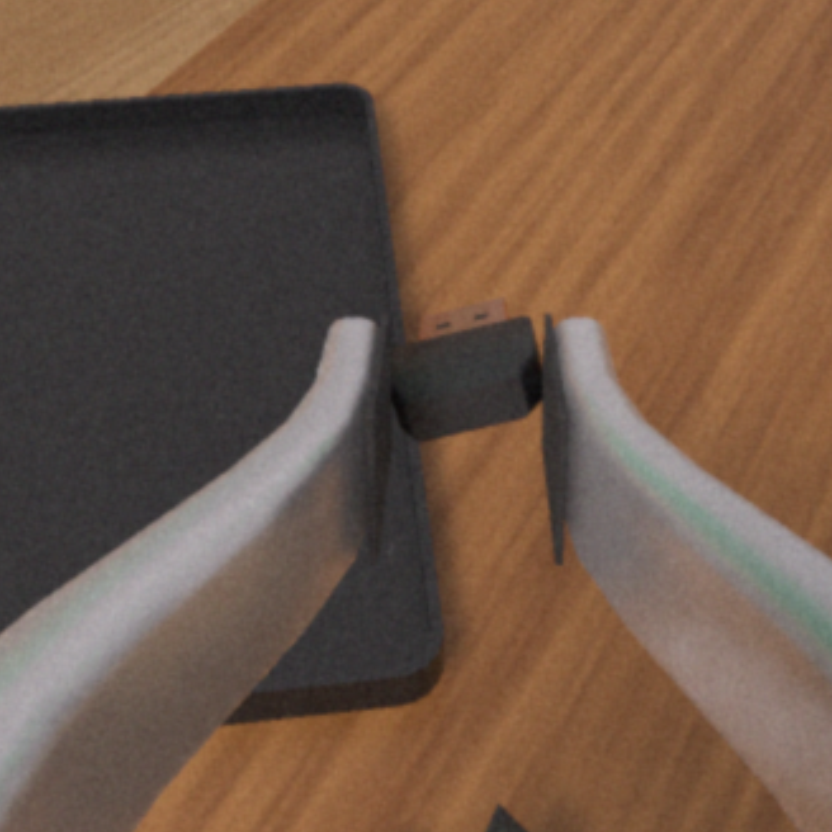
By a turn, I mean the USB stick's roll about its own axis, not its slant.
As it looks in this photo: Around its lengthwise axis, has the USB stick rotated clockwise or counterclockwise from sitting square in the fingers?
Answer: Counterclockwise
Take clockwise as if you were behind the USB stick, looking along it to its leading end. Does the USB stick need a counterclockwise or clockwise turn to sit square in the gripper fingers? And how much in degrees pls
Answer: Clockwise, 14 degrees
